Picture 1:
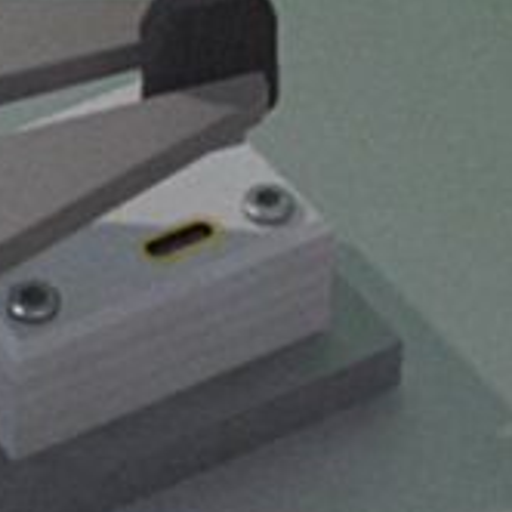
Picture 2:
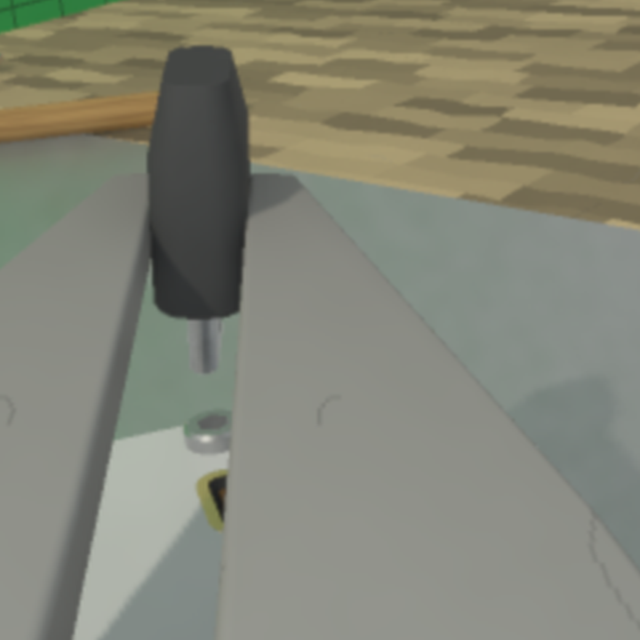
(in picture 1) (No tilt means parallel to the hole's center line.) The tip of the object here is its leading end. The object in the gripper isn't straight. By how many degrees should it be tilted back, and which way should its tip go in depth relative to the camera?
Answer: 8°, tip toward the camera
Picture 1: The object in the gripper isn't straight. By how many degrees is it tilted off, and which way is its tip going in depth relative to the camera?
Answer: 8°, tip away from the camera
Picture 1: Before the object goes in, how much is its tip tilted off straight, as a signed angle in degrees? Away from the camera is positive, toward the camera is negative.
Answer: +8°
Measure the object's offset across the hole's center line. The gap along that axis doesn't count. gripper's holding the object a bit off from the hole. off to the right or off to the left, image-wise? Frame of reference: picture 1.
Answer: to the right
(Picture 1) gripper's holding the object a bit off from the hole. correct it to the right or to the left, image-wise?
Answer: to the left
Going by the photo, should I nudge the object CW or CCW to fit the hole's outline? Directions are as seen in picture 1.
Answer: Nudge it 15° CCW.
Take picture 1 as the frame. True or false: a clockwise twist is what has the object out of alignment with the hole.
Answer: True
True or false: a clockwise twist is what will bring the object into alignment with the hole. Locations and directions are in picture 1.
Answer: False
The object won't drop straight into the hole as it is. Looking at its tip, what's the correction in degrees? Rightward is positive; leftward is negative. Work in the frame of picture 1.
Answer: -3°
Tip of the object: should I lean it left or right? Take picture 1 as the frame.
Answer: Left.
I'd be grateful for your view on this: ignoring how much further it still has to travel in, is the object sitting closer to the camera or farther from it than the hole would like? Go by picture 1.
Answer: farther
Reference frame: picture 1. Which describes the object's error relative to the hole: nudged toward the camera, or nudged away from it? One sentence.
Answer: It's nudged away from the camera.
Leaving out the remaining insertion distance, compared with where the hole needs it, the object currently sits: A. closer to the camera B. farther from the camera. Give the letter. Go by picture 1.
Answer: B
